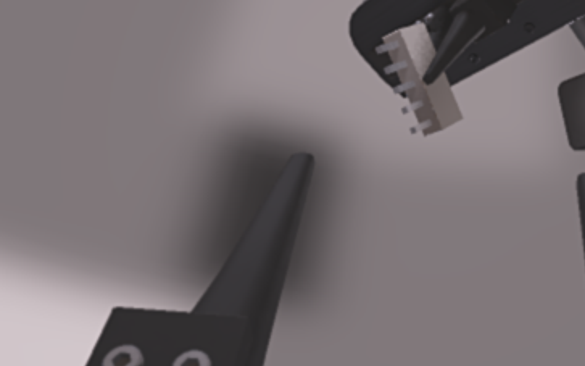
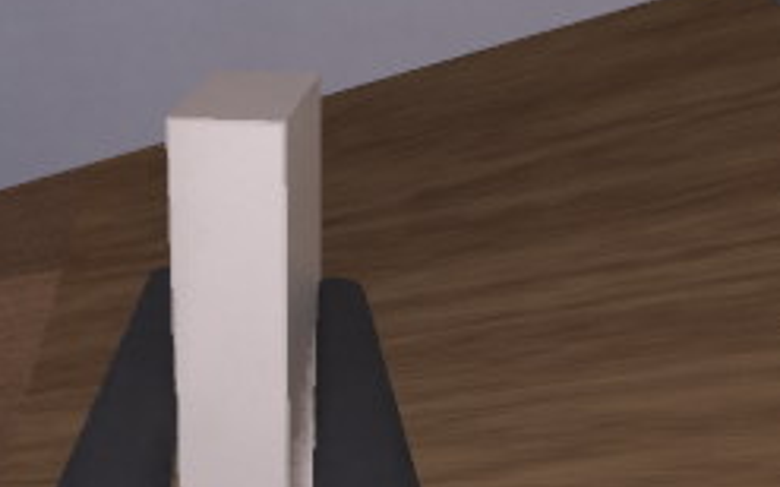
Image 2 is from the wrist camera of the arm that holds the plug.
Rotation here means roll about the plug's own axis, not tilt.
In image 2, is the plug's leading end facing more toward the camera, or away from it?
away
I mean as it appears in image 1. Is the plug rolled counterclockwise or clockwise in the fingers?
clockwise
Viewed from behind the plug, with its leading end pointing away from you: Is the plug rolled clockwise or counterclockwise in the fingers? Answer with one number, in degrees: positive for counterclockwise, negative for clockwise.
5
